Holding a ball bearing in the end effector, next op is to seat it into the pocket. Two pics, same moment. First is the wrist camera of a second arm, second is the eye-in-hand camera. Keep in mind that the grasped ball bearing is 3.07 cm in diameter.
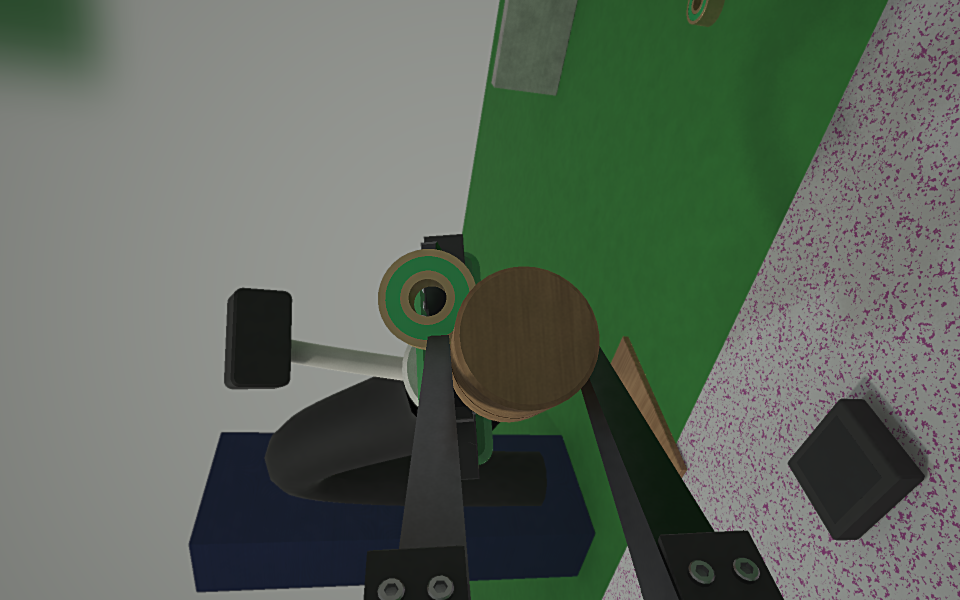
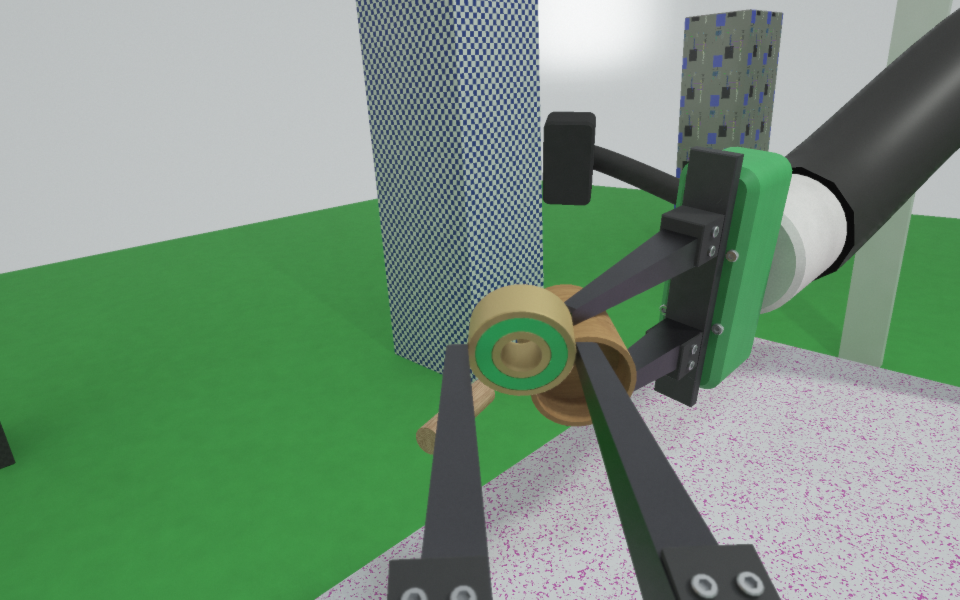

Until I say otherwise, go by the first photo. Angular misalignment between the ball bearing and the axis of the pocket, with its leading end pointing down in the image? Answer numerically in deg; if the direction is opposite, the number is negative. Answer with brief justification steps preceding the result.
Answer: Leading end at x=427, y=297
10 mm back along its center line: x=430, y=302
If it were straight, that would be at x=427, y=305
The difference has a component of 3.6 px up in the image
At about 2.99 px/mm, that's 3.6 / 2.99 = 1.2 mm
Its rear end leans asin(1.2 / 10) = 7° that way, so its leading end points down in the image
Answer: 7
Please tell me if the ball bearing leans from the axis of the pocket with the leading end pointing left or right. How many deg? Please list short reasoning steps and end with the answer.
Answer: Leading end at x=427, y=297
10 mm back along its center line: x=430, y=302
If it were straight, that would be at x=427, y=305
The difference has a component of 3.4 px right
At about 3.11 px/mm, that's 3.4 / 3.11 = 1.1 mm
Its rear end leans asin(1.1 / 10) = 6° that way, so its leading end points left
Answer: left, 6°
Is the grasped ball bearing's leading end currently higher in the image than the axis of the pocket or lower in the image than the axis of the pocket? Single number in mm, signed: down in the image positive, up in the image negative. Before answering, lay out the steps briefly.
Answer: Leading end at x=427, y=297, pocket at x=506, y=362
Gap along the axis ≈ 2.6 mm
Pushed straight in, it lands at x=427, y=295
Its miss has a component of 65.9 px up in the image
Scale that way ≈ 3.26 px/mm
Offset = 65.9 / 3.26 = 20.2 mm
Answer: -20.2
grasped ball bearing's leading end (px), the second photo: x=520, y=327
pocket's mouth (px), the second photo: x=583, y=383
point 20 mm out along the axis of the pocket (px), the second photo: x=598, y=422
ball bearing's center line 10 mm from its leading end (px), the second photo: x=521, y=348
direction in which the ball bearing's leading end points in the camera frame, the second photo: [0.05, -0.55, 0.83]
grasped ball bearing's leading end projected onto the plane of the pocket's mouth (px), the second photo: x=519, y=323
